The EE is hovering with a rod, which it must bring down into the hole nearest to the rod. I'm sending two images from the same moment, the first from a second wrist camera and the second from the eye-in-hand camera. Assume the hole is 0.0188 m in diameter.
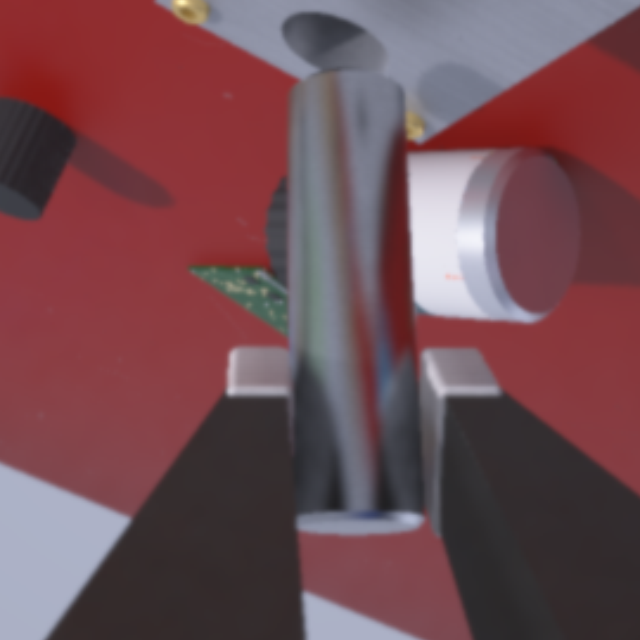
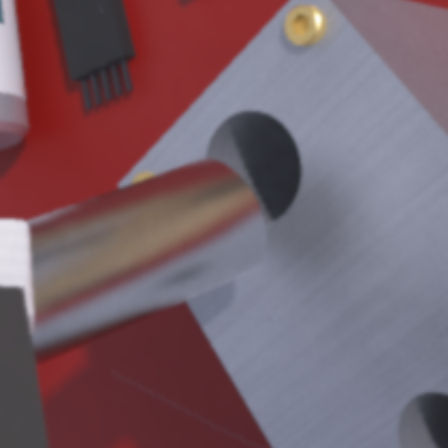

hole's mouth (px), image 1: (334, 46)
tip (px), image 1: (345, 92)
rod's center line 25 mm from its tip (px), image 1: (349, 243)
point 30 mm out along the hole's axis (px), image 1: (271, 205)
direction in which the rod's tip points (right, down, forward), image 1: [0.00, -0.94, 0.35]
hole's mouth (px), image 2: (251, 167)
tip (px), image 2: (225, 214)
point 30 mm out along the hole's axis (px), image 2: (127, 161)
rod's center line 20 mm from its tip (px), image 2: (126, 253)
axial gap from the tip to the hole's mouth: 10.5 mm
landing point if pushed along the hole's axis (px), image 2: (266, 214)
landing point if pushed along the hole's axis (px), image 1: (367, 37)

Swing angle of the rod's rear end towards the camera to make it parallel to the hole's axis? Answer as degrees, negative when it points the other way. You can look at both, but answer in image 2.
11

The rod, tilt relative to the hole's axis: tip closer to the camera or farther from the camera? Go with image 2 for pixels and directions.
closer

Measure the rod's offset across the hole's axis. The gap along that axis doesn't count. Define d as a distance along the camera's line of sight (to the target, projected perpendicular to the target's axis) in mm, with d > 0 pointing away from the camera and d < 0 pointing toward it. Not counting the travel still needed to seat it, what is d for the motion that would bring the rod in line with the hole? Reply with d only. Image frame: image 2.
2.7

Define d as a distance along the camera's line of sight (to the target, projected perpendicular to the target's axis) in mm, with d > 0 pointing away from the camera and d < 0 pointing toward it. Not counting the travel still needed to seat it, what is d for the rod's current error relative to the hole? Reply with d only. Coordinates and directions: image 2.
-2.7

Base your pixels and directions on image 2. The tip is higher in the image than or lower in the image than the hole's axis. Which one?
lower

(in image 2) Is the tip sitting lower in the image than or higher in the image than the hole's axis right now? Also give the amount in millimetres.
7.5 mm lower
